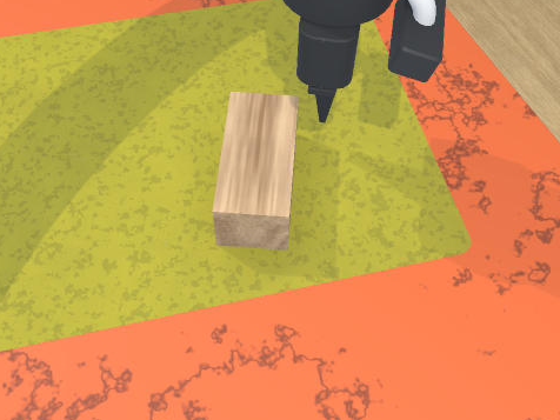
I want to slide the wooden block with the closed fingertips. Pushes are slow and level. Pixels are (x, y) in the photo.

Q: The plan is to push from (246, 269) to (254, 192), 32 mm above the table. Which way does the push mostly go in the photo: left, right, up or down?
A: up

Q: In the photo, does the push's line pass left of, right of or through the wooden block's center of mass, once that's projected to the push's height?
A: Through it

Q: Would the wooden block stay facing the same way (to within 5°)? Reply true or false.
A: true
